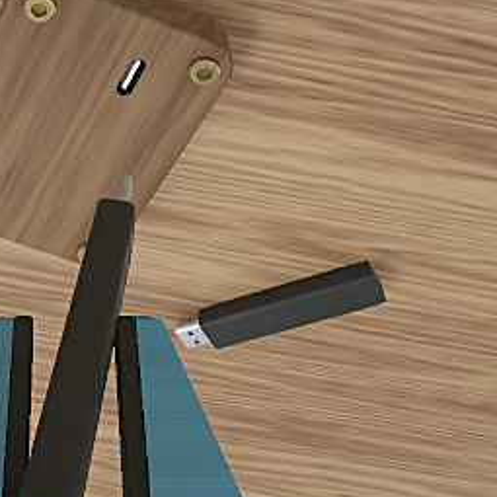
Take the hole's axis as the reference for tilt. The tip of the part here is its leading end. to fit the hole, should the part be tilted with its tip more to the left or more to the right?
left

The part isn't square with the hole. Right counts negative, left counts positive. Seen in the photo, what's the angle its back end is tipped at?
7°

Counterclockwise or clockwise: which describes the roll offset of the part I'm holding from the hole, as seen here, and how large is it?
Counterclockwise, 21°.

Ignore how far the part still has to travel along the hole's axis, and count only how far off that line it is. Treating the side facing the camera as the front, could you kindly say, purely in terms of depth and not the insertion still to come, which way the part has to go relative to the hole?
Toward the back

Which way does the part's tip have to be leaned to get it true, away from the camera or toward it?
Toward
